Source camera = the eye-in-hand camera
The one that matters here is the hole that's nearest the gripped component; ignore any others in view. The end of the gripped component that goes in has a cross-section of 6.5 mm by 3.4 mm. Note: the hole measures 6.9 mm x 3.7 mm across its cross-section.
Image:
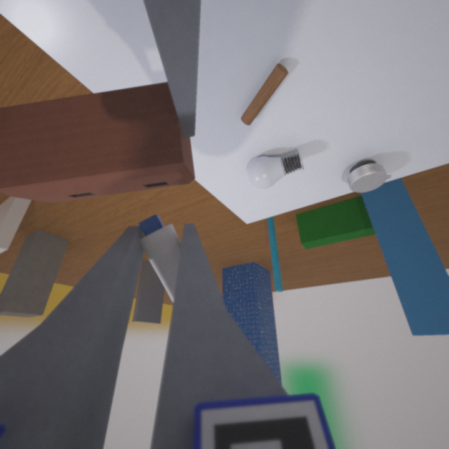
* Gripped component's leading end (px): (148, 219)
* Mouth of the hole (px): (156, 184)
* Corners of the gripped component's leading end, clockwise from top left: (138, 223), (156, 213), (158, 215), (141, 224)
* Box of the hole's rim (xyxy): [143, 182, 168, 187]
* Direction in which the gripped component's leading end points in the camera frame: [-0.47, -0.88, 0.07]
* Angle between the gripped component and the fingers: 49 degrees
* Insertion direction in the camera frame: [-0.13, -0.99, 0.03]
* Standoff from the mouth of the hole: 10.0 mm
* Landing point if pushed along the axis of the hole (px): (145, 189)
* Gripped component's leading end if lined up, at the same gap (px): (159, 216)

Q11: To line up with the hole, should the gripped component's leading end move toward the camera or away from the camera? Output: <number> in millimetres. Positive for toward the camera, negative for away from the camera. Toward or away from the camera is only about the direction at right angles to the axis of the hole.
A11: 5.4

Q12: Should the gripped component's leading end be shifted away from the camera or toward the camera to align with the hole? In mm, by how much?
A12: Toward, 5.4 mm

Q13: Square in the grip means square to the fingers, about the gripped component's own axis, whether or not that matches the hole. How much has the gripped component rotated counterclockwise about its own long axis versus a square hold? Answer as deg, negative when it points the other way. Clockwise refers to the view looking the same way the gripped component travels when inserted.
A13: 1

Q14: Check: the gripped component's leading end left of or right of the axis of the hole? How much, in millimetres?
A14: Left, 3.6 mm

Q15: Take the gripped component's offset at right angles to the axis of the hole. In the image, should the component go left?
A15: No

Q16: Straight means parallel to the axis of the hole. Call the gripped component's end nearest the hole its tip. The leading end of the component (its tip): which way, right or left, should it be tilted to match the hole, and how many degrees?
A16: Right, 19°

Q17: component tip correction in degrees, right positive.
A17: 19

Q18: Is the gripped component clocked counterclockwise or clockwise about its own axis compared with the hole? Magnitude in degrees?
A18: Clockwise, 5 degrees

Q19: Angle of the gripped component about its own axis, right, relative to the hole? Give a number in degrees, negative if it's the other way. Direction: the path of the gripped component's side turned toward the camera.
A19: 5
